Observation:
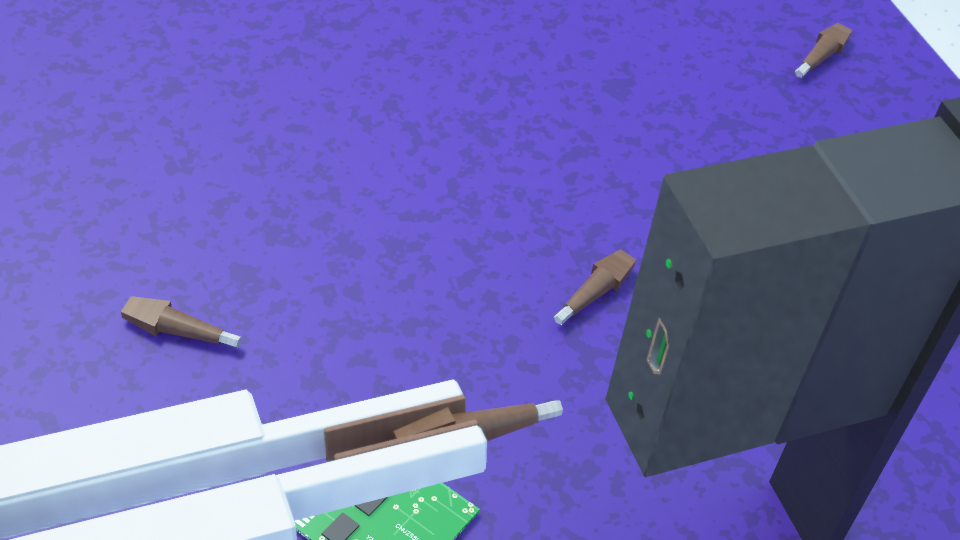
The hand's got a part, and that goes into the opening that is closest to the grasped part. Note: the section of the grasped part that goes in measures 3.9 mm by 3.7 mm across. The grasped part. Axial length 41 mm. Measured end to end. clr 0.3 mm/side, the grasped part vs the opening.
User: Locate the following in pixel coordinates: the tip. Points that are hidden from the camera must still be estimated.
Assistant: (559, 406)

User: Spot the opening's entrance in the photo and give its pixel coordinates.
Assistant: (640, 411)

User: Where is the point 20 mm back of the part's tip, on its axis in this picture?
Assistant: (482, 426)

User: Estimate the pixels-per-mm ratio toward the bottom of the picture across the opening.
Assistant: 4.1

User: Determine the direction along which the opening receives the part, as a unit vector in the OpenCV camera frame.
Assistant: [0.94, -0.20, 0.28]

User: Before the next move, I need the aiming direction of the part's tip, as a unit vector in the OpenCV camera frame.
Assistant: [0.94, -0.20, 0.28]

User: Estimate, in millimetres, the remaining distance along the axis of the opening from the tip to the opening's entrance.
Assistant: 21.1 mm

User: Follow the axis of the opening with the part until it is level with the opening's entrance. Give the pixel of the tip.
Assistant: (638, 387)

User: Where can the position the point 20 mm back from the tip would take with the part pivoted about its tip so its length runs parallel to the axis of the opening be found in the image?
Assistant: (482, 426)

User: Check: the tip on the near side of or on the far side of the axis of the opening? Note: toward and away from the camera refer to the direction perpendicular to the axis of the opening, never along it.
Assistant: Near side

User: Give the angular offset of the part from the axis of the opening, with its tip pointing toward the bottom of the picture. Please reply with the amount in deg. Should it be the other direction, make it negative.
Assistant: 0

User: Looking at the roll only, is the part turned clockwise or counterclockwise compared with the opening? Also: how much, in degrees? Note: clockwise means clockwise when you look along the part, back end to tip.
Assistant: Can't tell exactly from this view: somewhere between 5 degrees counterclockwise and 35 degrees counterclockwise. I'd look again from closer, or from another side.
